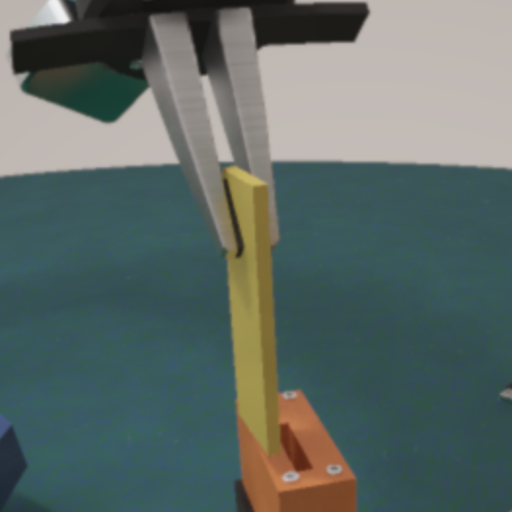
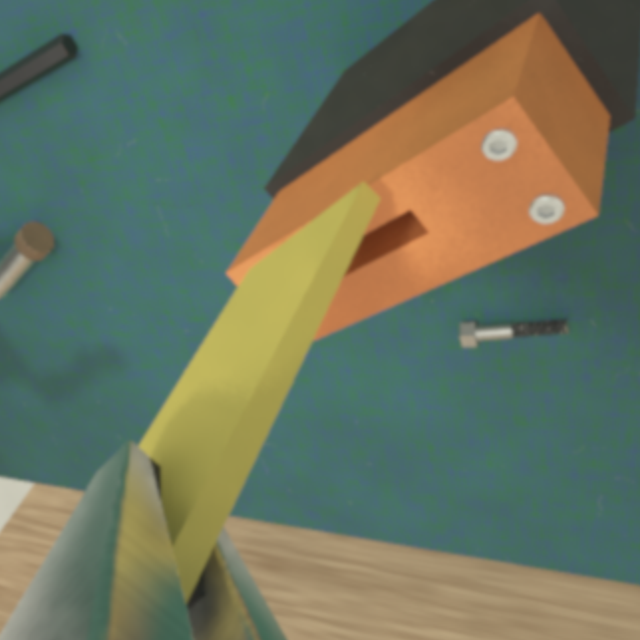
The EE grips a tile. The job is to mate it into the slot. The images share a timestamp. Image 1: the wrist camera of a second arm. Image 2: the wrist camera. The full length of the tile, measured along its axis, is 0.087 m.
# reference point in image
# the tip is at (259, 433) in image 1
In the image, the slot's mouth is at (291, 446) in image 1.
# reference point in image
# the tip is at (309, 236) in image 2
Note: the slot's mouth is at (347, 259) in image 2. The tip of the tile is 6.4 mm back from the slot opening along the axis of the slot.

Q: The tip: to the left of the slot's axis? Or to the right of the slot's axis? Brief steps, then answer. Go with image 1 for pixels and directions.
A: Tip at (259, 433), slot at (291, 446)
Gap along the axis ≈ 6.4 mm
Pushed straight in, it lands at (260, 449)
Its miss has a component of 31.6 px left
Scale that way ≈ 2.95 px/mm
Offset = 31.6 / 2.95 = 10.7 mm
Answer: Left
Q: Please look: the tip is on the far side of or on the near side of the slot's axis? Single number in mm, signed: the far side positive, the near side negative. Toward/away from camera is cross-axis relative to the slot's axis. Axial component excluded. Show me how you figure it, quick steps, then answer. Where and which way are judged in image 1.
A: Image 1: tip at (259, 433), slot at (291, 446)
Image 2: tip at (309, 236), slot at (347, 259)
Let g be the gap along the axis, d the offset away from image 1's camera, and s the offset to the right in image 1
s ≈ -10.7 mm
In image 1 it looks 5.0 mm out along the axis: 0.87 g + 0.48 d + 0.01 s = 5.0
In image 2 it looks -1.1 mm out along the axis: 0.62 g - 0.58 d + 0.53 s = -1.1
Solving: g = 6.4 mm, d = -1.0 mm
Answer: -1.0
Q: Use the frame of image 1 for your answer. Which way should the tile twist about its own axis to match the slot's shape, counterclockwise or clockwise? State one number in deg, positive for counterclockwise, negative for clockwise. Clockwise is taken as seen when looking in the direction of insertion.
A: -5
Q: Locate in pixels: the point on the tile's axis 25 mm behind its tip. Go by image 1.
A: (254, 364)
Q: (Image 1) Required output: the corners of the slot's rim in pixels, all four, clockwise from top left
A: (271, 425), (288, 422), (314, 469), (295, 472)
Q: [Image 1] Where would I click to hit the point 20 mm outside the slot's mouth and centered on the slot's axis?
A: (289, 393)
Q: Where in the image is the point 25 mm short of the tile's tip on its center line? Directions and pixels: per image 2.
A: (264, 315)
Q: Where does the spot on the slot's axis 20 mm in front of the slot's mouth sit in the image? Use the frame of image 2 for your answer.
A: (318, 320)
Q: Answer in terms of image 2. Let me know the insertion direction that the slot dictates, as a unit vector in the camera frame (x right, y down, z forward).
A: [0.44, -0.66, 0.61]
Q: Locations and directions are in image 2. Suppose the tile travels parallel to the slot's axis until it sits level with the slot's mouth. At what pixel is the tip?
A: (319, 218)
